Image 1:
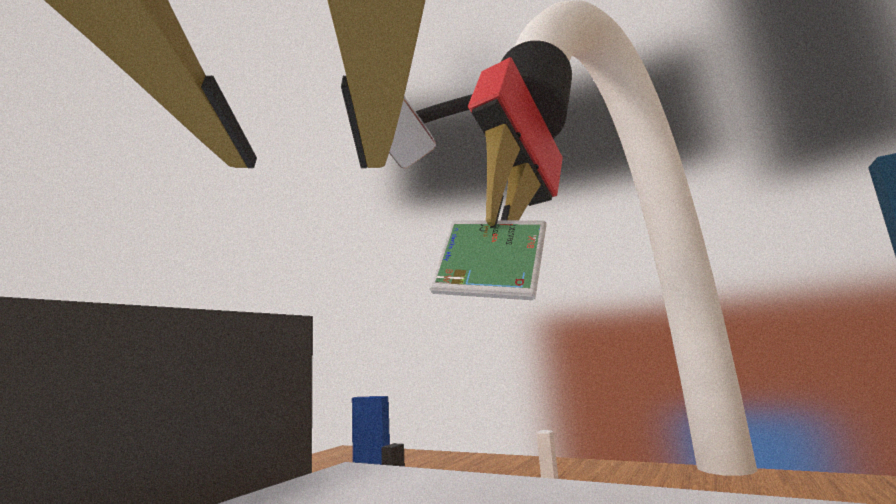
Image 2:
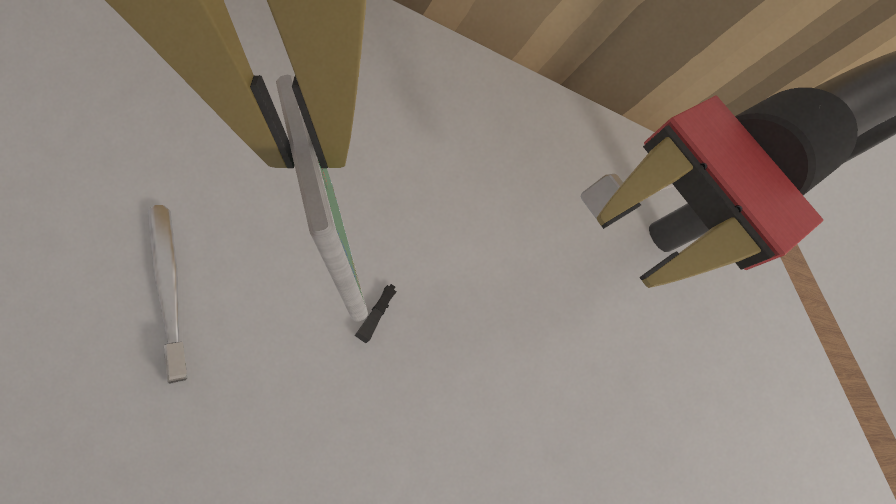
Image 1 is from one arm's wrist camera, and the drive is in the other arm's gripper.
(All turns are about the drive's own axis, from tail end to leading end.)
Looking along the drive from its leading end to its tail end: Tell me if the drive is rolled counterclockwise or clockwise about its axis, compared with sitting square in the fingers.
clockwise
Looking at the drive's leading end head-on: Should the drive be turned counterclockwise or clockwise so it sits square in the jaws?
counterclockwise
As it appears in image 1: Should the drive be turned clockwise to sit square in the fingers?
no
